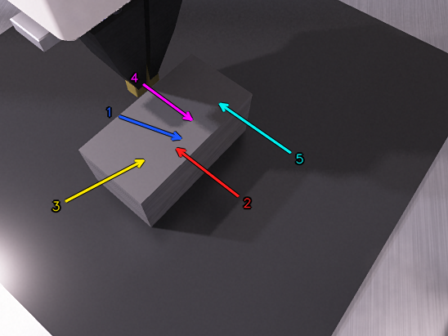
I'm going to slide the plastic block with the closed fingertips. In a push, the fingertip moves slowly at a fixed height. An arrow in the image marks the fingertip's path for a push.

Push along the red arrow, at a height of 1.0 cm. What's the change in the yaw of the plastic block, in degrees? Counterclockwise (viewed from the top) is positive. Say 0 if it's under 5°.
0
